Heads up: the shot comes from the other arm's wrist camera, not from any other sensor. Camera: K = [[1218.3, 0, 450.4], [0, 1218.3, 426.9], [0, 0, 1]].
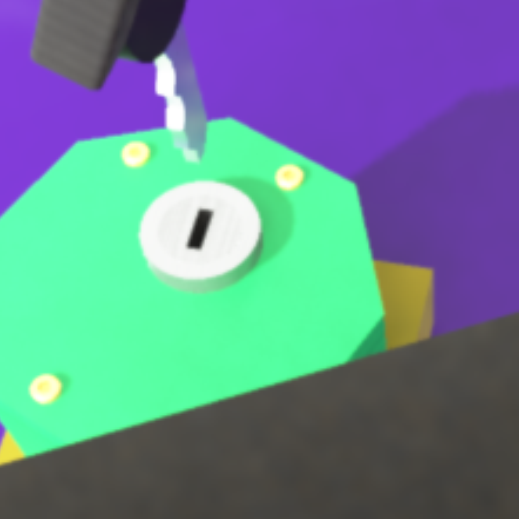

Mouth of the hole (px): [200, 229]
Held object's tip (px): [195, 155]
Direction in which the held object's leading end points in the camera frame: [-0.01, 0.46, 0.89]
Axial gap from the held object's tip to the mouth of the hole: 19 mm
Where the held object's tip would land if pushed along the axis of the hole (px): [216, 232]
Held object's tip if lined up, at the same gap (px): [177, 152]
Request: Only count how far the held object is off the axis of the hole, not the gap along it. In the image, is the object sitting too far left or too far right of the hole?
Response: Right
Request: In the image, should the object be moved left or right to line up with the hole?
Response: Left
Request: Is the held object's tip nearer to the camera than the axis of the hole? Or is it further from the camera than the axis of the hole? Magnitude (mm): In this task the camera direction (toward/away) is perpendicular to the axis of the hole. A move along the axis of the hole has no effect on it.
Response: 1 mm nearer
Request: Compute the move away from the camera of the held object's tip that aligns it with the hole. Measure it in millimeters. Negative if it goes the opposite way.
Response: 1
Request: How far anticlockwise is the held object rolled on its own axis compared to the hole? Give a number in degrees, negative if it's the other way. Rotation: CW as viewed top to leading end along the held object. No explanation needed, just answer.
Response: -4
